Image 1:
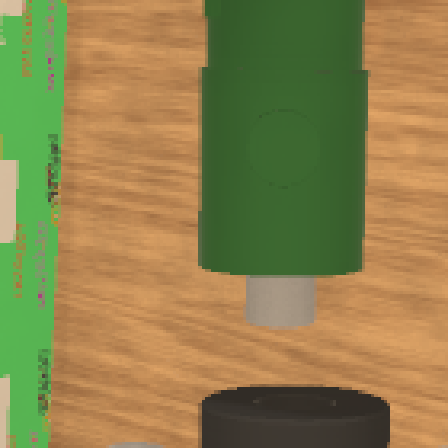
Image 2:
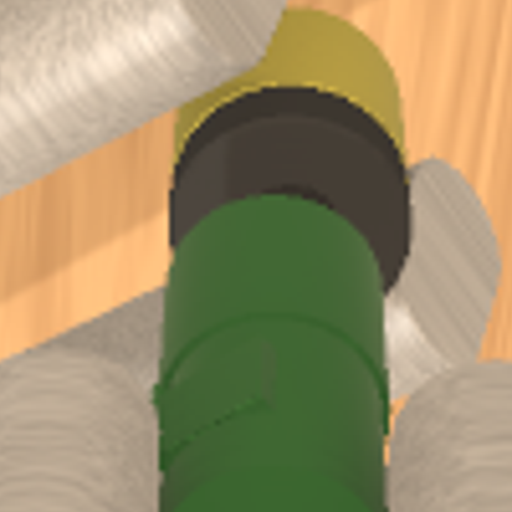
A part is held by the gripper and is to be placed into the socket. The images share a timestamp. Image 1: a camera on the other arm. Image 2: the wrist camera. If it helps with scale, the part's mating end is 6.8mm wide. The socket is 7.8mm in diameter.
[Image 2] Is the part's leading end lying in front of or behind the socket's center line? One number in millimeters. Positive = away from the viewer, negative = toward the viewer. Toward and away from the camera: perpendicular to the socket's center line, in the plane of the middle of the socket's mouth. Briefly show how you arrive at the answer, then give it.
Image 2: tip at [273, 262], socket at [290, 231]
Image 1: tip at [280, 322], socket at [295, 401]
Let g be the gap along the axis, d the offset away from image 2's camera, and s the offset to the right in image 2
s ≈ -1.2 mm
In image 2 it looks 2.3 mm out along the axis: 0.42 g + 0.91 d + 0.01 s = 2.3
In image 1 it looks 7.7 mm out along the axis: 0.98 g - 0.1 d + 0.16 s = 7.7
Solving: g = 7.9 mm, d = -1.1 mm
=> -1.1
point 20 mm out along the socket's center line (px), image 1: [299, 196]
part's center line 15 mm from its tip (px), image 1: [282, 166]
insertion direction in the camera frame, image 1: [-0.02, 0.96, 0.28]
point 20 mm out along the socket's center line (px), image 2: [291, 350]
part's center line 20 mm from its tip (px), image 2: [273, 388]
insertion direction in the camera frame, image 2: [-0.01, -0.52, 0.85]
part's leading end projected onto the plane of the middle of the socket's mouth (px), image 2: [274, 217]
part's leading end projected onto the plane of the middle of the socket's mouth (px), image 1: [278, 402]
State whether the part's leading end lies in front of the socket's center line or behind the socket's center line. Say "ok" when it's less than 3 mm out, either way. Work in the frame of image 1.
ok
